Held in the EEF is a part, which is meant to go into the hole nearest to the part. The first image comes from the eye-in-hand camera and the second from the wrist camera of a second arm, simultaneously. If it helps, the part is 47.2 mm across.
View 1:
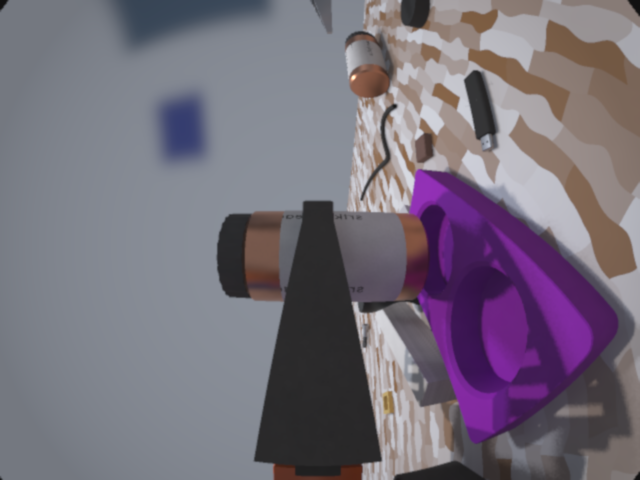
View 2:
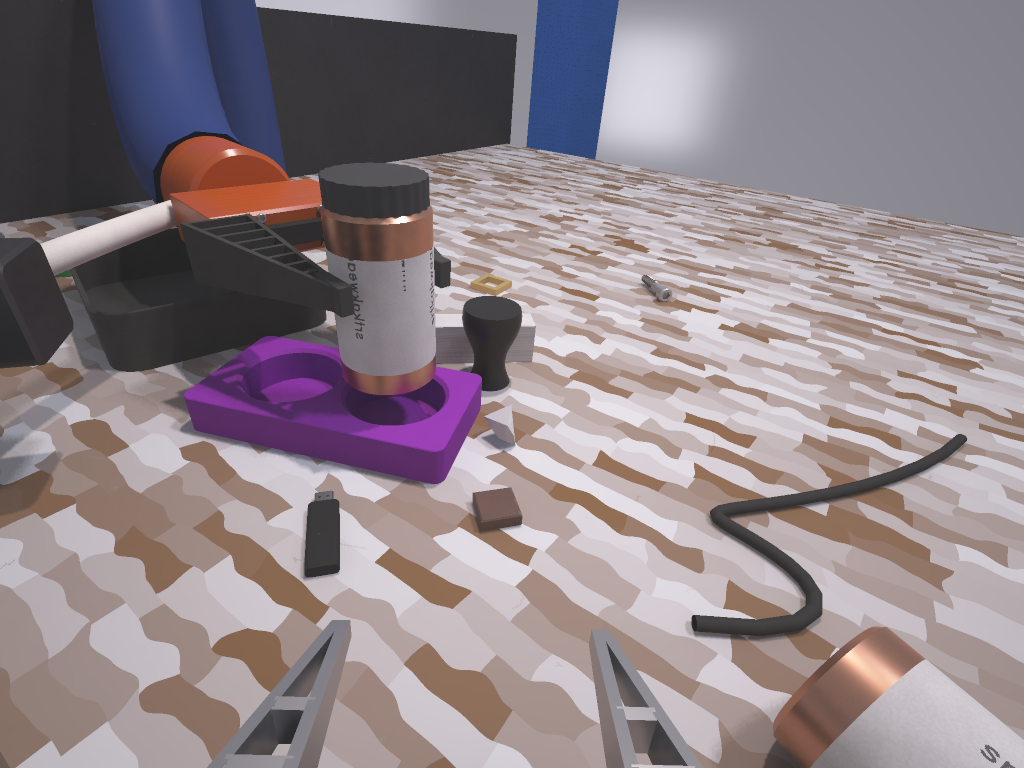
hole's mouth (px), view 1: (428, 249)
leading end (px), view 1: (412, 256)
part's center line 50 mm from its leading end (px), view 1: (321, 256)
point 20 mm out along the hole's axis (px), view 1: (396, 250)
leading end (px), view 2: (390, 372)
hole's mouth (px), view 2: (396, 393)
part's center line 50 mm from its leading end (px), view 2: (383, 281)
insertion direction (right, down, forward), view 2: [-0.07, 0.84, 0.55]
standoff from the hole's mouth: 11.0 mm
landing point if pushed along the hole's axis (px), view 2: (391, 390)
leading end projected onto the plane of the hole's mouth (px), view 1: (429, 256)
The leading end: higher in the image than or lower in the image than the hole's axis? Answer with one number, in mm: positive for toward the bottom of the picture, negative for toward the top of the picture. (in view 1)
+3.6
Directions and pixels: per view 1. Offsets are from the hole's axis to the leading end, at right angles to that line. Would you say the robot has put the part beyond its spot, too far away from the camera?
No
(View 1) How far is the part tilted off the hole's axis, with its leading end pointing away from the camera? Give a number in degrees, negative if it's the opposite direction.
+0.9
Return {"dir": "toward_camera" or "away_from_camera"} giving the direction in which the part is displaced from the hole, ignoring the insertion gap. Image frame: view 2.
{"dir": "away_from_camera"}
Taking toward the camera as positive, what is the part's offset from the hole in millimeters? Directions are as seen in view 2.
-3.4 mm
